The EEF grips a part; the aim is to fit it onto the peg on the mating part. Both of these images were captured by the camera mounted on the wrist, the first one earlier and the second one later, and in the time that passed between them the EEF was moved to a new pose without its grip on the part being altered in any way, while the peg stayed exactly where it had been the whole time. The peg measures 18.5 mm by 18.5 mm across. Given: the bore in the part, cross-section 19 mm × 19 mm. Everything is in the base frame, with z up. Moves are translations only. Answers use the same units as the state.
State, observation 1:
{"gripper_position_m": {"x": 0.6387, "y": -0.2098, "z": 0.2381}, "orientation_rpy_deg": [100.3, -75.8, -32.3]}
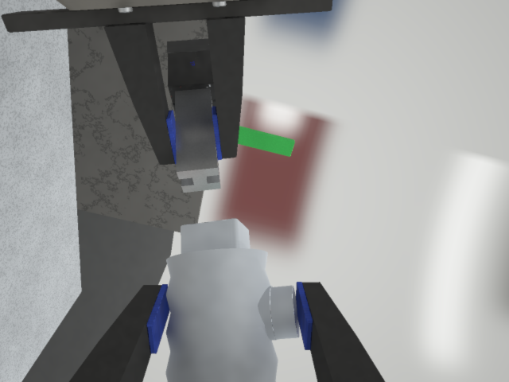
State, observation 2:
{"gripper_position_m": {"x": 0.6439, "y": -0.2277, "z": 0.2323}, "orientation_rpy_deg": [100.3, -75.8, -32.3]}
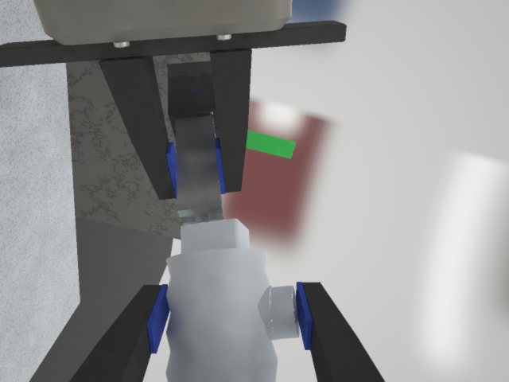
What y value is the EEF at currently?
-0.2277
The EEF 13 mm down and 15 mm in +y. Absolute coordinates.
{"x": 0.6439, "y": -0.2127, "z": 0.2193}
